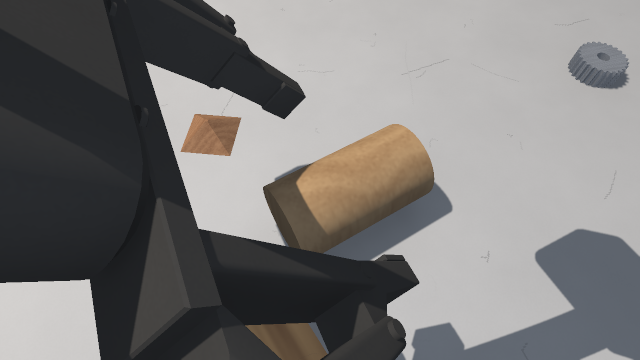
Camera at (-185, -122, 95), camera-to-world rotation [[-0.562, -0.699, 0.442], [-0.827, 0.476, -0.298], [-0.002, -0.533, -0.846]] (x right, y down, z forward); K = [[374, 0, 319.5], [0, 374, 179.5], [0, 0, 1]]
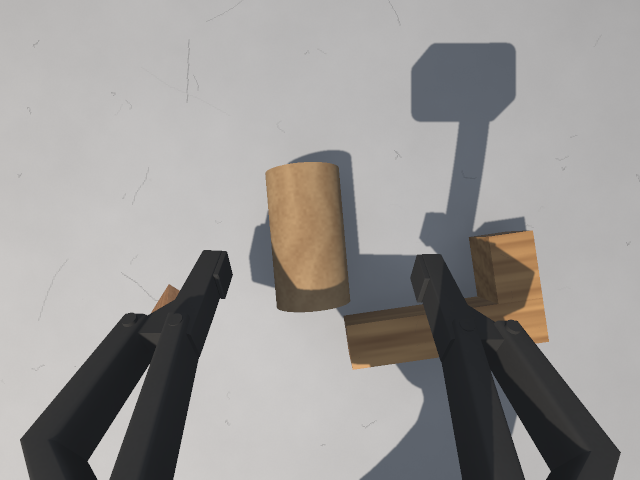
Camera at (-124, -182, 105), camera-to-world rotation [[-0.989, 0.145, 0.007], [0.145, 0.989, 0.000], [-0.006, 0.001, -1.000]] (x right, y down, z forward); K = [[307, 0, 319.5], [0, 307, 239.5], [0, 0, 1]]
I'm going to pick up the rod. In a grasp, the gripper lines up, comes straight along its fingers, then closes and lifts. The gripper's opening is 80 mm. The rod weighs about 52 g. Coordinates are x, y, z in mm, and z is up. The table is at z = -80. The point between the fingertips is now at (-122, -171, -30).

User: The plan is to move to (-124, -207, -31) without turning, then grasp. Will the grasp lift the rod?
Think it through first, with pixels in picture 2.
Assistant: Open fingertips: (224, 181) and (405, 184)
Their height above the table: 49 mm
Way in: clear.
Between the pads: nothing. They close 7 mm short of it.
Answer: No
